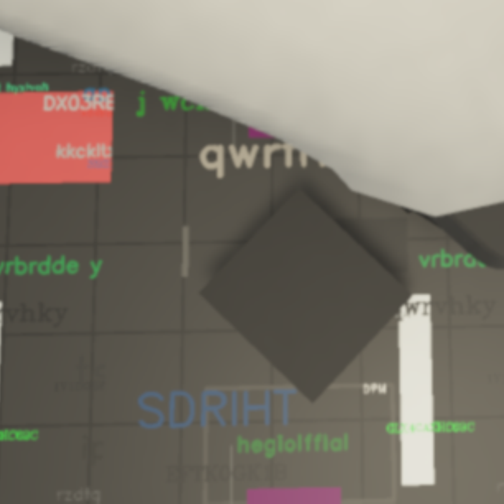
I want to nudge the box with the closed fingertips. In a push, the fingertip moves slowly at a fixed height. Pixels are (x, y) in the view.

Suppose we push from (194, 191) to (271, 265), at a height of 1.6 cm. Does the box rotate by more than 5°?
No.
